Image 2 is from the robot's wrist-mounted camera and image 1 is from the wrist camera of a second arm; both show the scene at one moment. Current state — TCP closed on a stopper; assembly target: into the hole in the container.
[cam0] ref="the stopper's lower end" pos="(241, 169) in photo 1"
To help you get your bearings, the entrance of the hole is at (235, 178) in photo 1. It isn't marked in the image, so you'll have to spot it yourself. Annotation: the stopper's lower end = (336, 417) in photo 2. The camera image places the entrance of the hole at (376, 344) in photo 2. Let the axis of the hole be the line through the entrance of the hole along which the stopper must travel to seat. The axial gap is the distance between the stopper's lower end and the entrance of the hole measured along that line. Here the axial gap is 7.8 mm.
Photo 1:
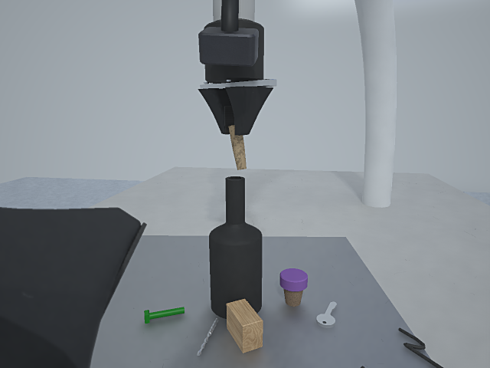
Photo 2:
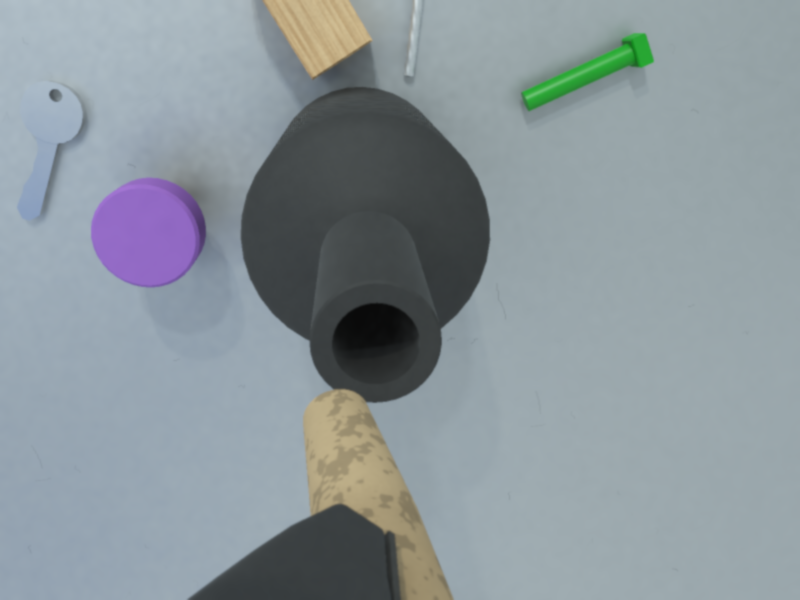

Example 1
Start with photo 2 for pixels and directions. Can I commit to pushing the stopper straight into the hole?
No. Swing the stopper's back end 10° left and 7° to the near side, pivoting on its leading end. Shift the stopper 6.1 mm right and 8.1 mm to the near side. Then push it straight in.
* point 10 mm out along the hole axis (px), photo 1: (234, 168)
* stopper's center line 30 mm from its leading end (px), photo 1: (237, 140)
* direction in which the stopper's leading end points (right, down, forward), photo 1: [0.16, 0.98, 0.09]
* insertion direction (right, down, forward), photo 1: [0.00, 0.97, 0.22]
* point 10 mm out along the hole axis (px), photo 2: (378, 371)
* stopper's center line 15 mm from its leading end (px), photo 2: (354, 484)
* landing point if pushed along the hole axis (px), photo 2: (337, 393)
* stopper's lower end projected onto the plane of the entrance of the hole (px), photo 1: (241, 176)
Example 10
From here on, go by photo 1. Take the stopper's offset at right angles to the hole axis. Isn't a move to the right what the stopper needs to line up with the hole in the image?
No
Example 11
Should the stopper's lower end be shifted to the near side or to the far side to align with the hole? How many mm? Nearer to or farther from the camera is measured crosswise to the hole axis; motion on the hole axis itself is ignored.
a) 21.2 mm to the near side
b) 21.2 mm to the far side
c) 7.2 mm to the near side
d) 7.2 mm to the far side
c
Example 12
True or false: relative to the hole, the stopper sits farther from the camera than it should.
True
